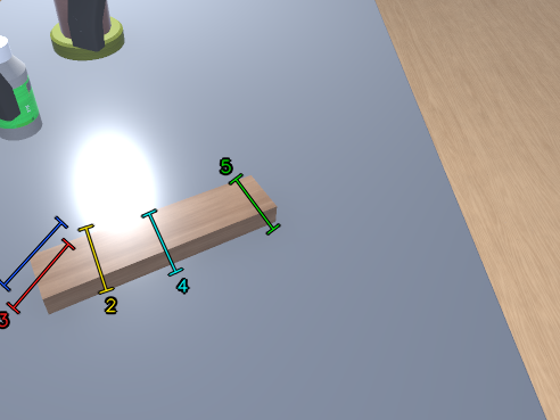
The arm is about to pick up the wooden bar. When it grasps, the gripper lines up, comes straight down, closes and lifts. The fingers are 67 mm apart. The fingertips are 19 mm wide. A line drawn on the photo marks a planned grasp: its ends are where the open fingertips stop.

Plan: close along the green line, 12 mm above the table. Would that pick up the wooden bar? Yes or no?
Yes
